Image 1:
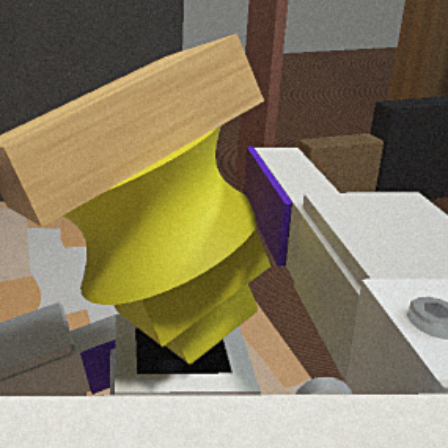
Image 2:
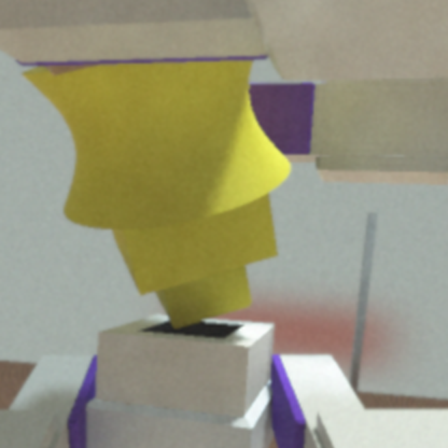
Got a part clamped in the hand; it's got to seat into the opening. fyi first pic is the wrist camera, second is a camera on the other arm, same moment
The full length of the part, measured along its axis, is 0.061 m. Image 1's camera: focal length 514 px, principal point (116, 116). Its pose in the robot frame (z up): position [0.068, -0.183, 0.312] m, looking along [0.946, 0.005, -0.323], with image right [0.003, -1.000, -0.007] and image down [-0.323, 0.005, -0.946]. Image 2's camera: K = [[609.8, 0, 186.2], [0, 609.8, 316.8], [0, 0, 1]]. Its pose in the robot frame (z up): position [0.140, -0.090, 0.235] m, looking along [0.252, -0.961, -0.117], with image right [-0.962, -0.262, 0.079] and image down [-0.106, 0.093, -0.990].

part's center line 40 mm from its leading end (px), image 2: (151, 79)
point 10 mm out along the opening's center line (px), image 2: (198, 273)
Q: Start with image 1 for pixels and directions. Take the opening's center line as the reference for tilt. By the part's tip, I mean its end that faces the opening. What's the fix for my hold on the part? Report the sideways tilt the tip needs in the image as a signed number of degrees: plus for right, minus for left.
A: -25°
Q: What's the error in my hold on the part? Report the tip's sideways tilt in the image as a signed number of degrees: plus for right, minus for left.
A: 25°
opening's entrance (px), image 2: (195, 327)
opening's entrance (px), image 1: (181, 349)
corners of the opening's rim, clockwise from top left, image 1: (134, 327), (220, 326), (232, 373), (137, 374)
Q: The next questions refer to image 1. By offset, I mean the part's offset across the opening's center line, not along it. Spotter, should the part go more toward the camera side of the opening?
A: Yes
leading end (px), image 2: (198, 296)
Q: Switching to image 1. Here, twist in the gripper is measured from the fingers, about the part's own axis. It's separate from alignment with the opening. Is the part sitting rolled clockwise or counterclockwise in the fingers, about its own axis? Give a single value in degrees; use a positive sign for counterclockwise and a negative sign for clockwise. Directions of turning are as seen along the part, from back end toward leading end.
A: 26
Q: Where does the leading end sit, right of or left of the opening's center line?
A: right
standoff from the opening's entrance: 5 mm
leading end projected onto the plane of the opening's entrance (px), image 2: (197, 323)
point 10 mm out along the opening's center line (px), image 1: (182, 313)
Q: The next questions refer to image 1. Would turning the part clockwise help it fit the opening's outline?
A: Yes.
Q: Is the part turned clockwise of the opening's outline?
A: No.
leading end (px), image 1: (207, 327)
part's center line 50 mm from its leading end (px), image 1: (122, 137)
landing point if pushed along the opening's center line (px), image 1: (206, 345)
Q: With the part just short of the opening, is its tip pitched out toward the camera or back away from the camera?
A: Out toward the camera
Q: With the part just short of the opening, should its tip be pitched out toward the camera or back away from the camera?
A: Back away from the camera
